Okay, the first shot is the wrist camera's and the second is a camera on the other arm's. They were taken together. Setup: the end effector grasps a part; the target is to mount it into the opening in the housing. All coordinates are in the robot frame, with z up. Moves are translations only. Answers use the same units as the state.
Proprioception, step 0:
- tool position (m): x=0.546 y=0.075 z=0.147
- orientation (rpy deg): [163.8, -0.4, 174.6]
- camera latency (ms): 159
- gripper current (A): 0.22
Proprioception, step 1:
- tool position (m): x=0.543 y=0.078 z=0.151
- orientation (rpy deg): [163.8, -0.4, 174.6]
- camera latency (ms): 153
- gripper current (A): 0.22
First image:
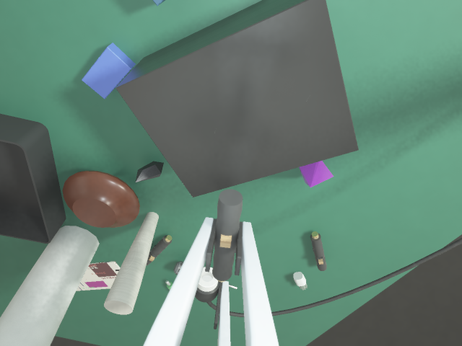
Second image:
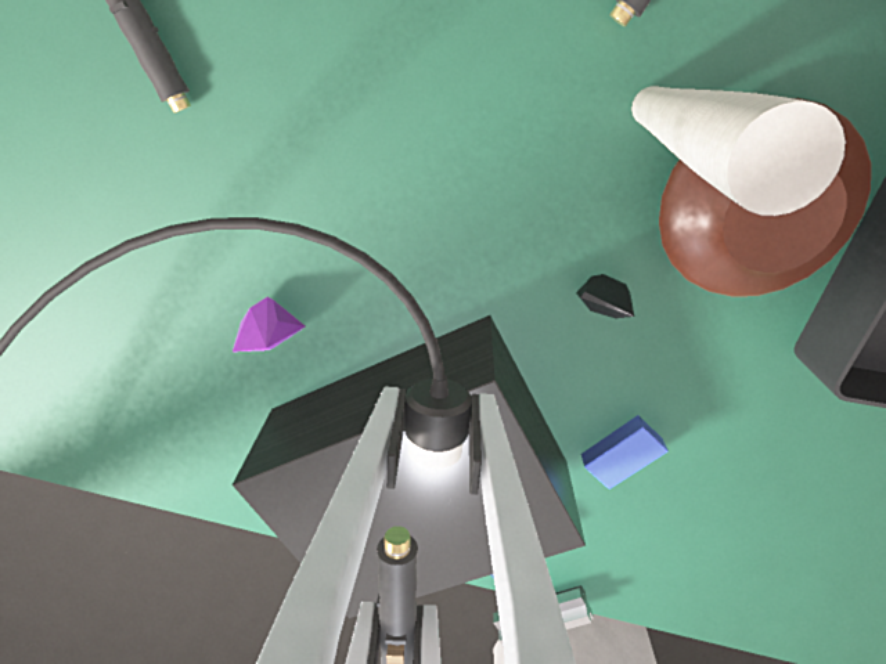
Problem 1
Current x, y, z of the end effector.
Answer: x=0.543 y=0.078 z=0.151
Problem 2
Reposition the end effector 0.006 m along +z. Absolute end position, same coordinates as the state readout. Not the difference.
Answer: x=0.543 y=0.078 z=0.157
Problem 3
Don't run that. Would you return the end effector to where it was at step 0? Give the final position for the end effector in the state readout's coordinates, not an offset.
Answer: x=0.546 y=0.075 z=0.147
